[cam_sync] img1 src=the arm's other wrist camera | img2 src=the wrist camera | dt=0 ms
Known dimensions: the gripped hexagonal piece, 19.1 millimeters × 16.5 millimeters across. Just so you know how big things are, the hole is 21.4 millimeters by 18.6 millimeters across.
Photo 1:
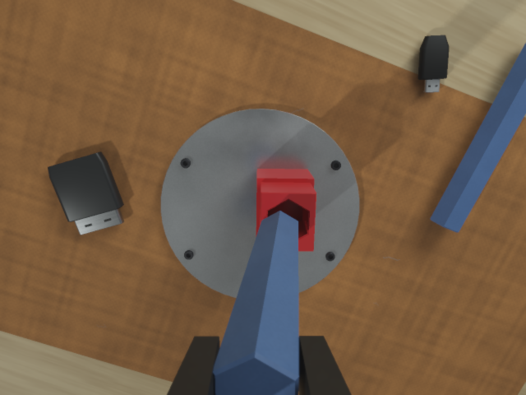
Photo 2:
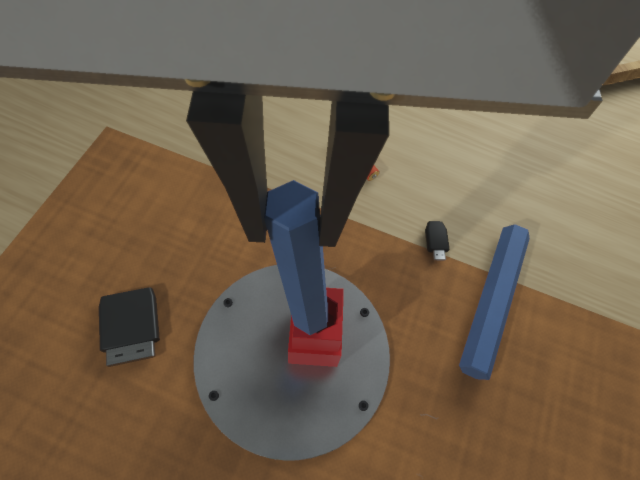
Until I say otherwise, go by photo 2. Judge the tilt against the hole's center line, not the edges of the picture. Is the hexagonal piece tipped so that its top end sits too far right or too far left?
left

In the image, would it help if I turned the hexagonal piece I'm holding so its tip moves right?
No

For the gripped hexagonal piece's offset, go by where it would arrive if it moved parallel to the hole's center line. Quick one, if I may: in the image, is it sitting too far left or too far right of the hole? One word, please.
left

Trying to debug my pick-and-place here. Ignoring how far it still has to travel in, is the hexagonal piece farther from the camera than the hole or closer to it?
Closer

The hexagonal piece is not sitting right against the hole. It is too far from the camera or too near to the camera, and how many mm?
Too near to the camera, by 3.6 mm.

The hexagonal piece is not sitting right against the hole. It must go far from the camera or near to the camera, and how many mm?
Far from the camera, by 3.6 mm.
